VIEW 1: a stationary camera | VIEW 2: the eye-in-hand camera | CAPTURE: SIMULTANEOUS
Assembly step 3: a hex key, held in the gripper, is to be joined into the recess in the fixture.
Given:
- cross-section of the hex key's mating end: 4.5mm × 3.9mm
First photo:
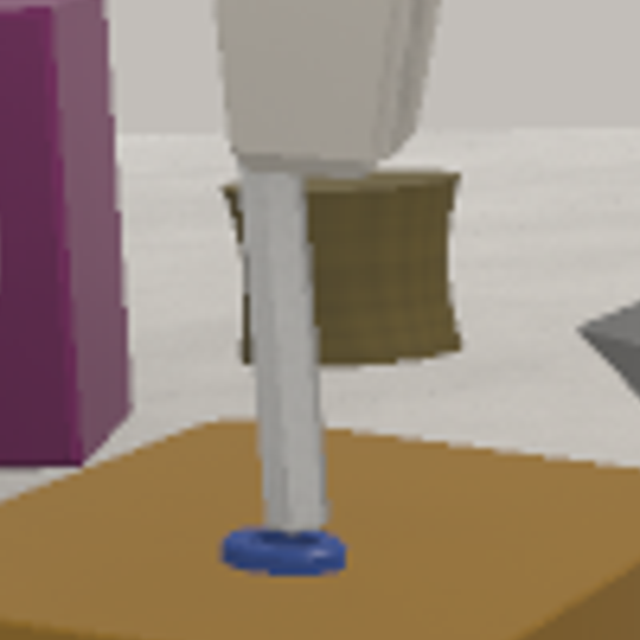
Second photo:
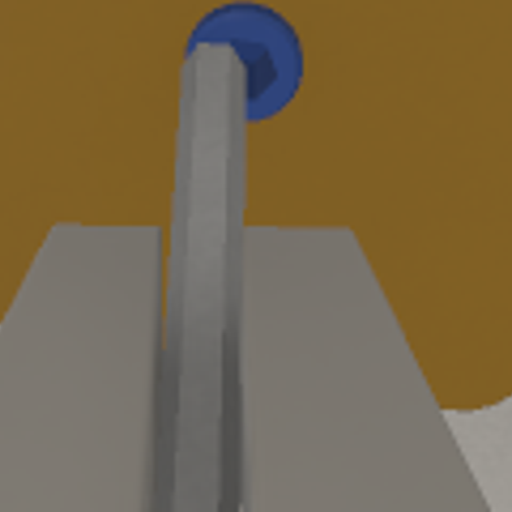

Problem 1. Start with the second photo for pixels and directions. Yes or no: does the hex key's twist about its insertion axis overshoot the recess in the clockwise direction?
No
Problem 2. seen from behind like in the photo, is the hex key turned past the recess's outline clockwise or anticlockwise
anticlockwise
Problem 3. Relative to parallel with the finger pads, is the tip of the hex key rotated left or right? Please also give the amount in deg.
Right, 1.5°
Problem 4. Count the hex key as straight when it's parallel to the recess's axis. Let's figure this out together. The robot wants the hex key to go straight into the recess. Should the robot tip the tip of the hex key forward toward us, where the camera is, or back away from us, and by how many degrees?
Back away from us, 8.0 degrees.
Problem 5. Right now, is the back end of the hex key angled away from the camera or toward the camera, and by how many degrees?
Away from the camera, 8.0 degrees
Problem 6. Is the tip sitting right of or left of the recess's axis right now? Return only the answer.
Left
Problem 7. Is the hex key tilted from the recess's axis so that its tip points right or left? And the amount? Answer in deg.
0.0°
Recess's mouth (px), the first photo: (284, 539)
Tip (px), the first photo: (298, 527)
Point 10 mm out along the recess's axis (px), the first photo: (293, 393)
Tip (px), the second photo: (214, 65)
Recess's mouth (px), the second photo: (243, 69)
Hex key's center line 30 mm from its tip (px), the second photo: (200, 420)
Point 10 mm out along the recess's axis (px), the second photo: (243, 147)
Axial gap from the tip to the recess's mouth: 0 mm
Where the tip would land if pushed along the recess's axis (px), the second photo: (214, 62)
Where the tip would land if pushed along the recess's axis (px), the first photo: (297, 533)
